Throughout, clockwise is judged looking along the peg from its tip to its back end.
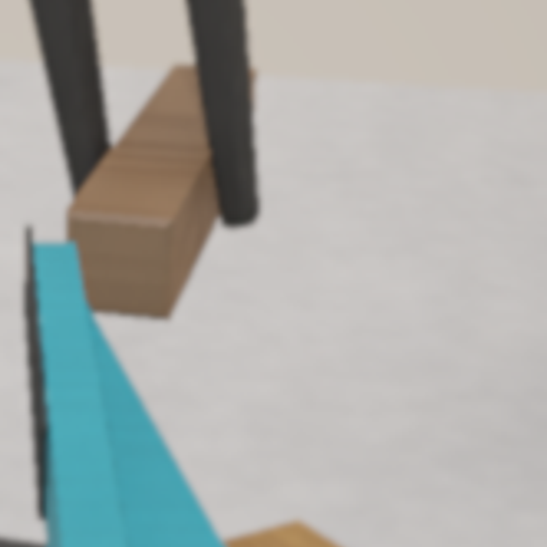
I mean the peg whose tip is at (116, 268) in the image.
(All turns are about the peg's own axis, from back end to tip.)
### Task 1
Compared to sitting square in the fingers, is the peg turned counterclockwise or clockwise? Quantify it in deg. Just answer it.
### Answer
clockwise, 18°
